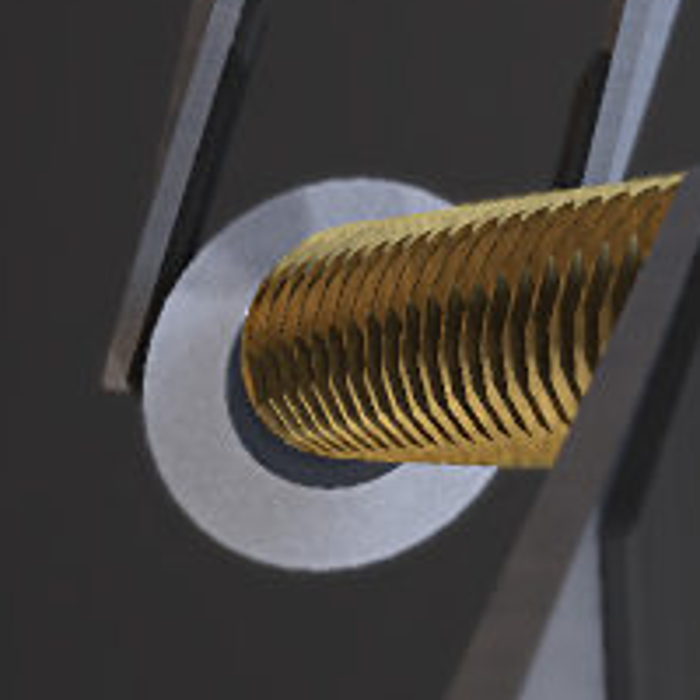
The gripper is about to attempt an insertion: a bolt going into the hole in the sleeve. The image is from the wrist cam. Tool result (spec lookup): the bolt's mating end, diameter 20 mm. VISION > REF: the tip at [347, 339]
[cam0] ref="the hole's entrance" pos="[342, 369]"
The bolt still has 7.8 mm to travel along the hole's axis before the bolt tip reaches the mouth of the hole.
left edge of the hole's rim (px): [224, 370]
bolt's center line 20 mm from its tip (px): [441, 334]
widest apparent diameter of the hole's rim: 247 px
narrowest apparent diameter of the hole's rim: 221 px
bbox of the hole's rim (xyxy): [223, 254, 458, 488]
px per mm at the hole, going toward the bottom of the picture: 11.7
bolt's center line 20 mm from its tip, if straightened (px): [352, 341]
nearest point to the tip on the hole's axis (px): [344, 370]
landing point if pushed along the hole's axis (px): [345, 339]

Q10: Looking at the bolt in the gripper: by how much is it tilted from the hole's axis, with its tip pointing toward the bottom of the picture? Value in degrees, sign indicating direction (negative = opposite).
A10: 1

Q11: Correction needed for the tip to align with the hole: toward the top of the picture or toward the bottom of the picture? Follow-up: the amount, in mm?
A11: 3 mm down

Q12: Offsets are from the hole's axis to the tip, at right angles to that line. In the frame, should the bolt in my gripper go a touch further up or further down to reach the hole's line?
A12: down

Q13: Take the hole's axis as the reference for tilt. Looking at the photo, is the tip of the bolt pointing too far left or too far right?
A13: It's pointing too far left.

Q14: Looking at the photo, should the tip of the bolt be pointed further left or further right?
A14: It should be pointed further right.
